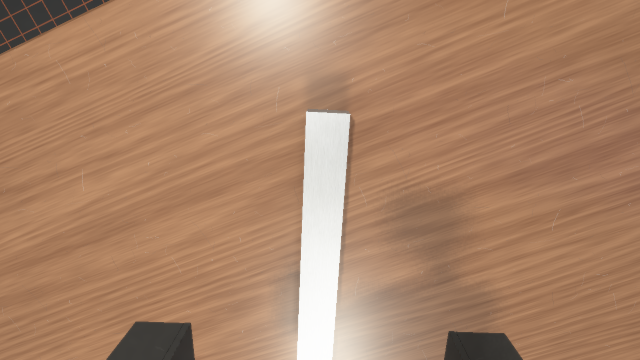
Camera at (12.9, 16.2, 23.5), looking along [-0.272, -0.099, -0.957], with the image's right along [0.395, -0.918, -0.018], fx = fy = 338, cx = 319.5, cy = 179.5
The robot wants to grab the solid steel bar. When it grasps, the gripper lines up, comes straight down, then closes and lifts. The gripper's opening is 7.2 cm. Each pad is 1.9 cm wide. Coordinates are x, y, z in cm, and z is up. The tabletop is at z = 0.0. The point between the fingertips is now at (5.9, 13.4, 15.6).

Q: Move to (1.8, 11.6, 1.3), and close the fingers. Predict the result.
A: It's held firmly, and lifts cleanly.

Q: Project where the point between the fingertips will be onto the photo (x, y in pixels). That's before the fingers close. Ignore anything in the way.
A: (323, 249)
